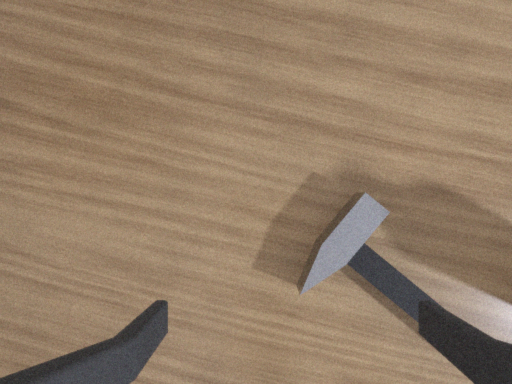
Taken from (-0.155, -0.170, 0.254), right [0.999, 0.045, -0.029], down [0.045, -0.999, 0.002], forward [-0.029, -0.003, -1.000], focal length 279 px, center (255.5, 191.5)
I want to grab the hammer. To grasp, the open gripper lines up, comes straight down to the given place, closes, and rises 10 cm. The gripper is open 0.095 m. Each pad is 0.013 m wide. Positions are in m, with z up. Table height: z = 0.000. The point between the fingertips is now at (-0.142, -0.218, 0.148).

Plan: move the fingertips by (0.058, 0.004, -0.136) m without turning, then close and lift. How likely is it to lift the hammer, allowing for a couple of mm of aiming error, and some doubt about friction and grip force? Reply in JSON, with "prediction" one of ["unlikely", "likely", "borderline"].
{"prediction": "borderline"}
